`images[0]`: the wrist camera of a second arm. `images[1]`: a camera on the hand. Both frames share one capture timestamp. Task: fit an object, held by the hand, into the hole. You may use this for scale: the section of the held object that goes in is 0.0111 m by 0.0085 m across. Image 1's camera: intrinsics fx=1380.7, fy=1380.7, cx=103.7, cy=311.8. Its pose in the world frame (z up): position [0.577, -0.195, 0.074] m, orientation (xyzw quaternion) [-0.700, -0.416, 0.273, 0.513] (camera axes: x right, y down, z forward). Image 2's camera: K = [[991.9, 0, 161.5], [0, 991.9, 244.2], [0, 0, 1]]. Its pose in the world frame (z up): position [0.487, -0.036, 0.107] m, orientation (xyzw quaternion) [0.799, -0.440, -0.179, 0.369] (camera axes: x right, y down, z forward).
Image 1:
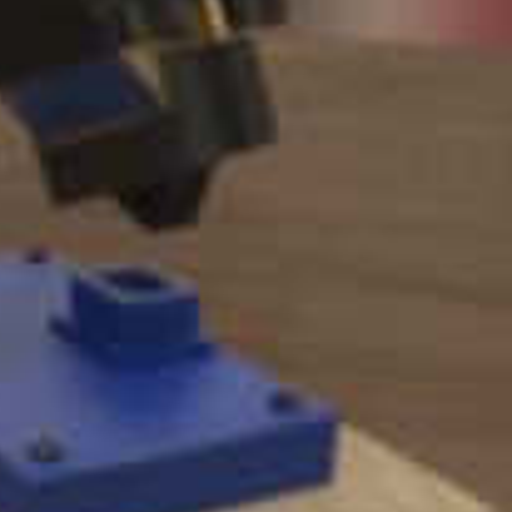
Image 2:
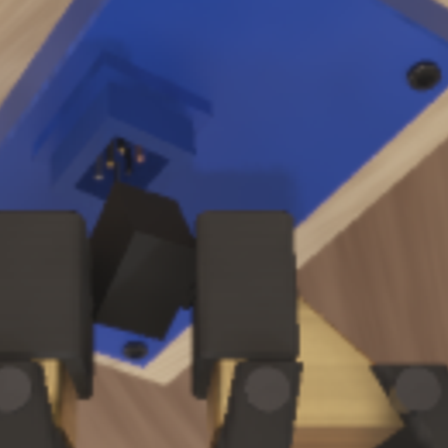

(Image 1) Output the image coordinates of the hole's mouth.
(134, 282)

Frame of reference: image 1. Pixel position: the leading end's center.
(149, 210)

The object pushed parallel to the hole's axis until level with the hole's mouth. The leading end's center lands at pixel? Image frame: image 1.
(145, 286)

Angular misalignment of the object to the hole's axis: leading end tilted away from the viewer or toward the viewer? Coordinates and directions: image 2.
Away

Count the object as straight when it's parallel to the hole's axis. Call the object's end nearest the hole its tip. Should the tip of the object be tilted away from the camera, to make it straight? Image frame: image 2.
No

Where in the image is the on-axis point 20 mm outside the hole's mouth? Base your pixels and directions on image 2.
(123, 287)

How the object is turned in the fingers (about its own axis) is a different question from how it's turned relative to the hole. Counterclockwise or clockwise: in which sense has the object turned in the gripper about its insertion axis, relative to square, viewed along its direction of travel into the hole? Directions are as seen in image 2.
Clockwise

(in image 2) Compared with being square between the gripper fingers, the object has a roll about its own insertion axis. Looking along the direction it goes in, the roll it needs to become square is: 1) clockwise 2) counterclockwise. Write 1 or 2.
2

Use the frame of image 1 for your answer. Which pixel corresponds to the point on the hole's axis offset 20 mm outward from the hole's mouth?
(141, 153)

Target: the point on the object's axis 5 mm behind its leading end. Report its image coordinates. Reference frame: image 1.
(159, 182)

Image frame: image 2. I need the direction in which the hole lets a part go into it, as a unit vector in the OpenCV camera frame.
[-0.04, -0.75, 0.66]

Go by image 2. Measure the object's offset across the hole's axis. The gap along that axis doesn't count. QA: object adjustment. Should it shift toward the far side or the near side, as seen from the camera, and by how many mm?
Far side, 2.2 mm

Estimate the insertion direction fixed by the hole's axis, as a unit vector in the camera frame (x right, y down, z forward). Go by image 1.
[-0.04, 0.94, 0.33]

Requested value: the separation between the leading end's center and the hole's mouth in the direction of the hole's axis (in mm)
11.8

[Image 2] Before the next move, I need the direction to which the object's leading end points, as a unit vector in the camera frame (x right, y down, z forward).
[-0.19, -0.48, 0.86]

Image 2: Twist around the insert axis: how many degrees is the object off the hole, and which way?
7°, counterclockwise

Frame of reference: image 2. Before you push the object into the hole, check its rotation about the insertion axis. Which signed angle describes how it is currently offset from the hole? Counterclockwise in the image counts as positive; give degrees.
+7°

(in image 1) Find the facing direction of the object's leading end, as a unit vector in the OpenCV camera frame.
[-0.26, 0.78, 0.57]

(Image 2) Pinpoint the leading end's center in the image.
(128, 226)

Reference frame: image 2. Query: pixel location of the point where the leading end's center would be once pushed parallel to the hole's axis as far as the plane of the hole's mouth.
(127, 161)

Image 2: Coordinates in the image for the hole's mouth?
(121, 174)

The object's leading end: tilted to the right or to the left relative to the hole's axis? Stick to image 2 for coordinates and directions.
Left

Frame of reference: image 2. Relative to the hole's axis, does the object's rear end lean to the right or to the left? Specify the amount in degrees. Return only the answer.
9 degrees right

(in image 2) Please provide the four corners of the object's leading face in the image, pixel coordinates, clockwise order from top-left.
(114, 179), (176, 198), (141, 271), (81, 253)

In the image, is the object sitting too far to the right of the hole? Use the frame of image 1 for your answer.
Yes

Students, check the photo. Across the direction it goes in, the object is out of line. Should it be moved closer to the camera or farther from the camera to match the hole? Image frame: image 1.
Farther

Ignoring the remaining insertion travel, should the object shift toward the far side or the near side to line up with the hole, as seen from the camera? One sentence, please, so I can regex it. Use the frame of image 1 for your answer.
It should shift toward the far side.
